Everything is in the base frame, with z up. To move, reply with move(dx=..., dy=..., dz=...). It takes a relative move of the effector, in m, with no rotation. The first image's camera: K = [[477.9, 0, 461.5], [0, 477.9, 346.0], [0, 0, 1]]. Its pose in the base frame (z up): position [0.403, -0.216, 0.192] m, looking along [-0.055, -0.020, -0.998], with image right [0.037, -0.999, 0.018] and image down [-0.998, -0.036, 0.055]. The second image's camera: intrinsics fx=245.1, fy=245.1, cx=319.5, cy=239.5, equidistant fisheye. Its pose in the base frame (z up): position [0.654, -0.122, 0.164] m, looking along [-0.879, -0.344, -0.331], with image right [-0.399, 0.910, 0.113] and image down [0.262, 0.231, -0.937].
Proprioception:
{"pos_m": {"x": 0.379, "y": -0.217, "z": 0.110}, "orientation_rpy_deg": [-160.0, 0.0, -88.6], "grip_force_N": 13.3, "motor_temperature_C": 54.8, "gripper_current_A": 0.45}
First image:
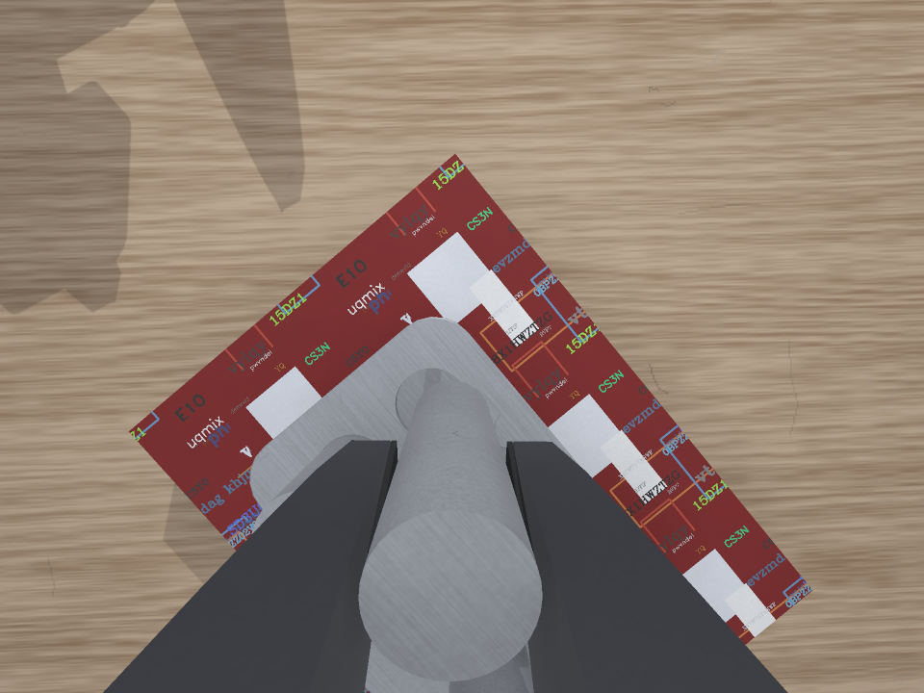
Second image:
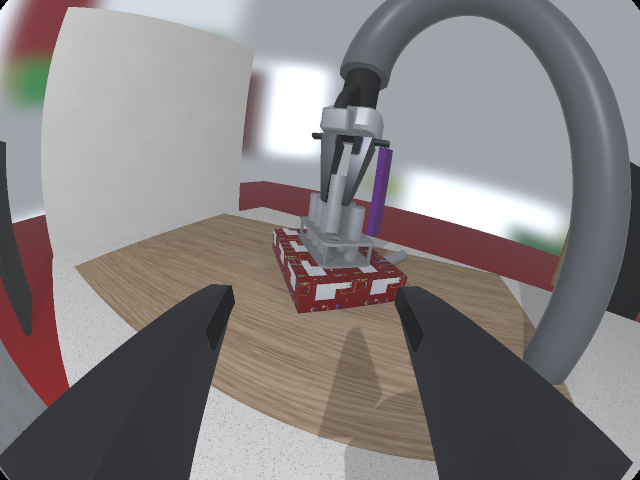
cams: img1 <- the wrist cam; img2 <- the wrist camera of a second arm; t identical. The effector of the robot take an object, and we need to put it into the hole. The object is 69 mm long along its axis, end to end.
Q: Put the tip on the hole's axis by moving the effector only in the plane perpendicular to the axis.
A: move(dx=0.002, dy=0.005, dz=0.000)
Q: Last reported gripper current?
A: 0.45 A
